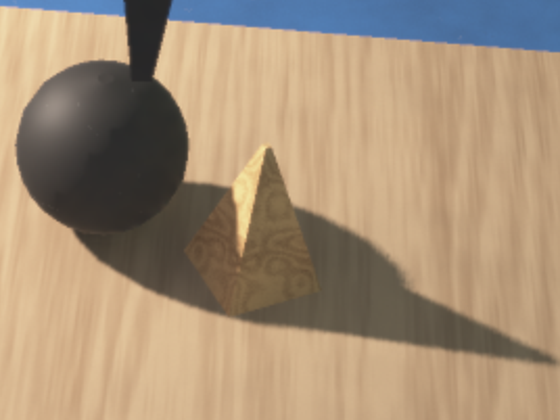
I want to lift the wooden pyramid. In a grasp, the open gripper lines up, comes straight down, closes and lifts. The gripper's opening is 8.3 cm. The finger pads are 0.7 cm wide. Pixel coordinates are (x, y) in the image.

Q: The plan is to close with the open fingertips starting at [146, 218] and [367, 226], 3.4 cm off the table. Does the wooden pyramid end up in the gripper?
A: No
